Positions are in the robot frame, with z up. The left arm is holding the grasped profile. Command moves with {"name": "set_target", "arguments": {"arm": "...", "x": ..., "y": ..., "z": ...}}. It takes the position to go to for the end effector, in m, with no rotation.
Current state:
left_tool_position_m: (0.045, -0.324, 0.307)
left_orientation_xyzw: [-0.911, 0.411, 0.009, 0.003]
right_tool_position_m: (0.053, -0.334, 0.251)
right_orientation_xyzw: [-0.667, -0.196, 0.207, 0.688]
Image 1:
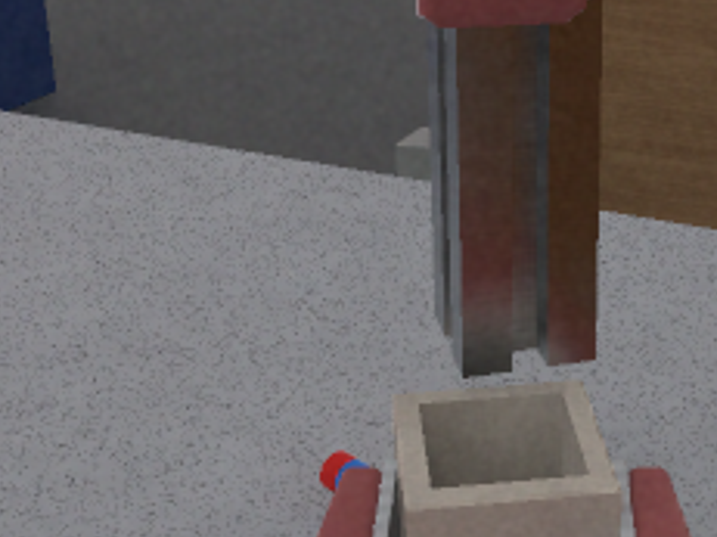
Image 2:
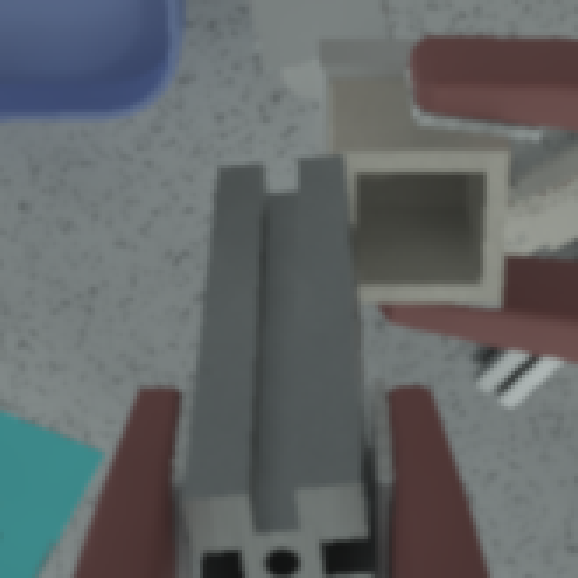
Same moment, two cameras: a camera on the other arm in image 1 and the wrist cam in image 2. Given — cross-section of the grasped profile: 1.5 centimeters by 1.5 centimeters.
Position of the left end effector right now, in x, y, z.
(0.045, -0.324, 0.307)

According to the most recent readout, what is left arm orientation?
[-0.911, 0.411, 0.009, 0.003]
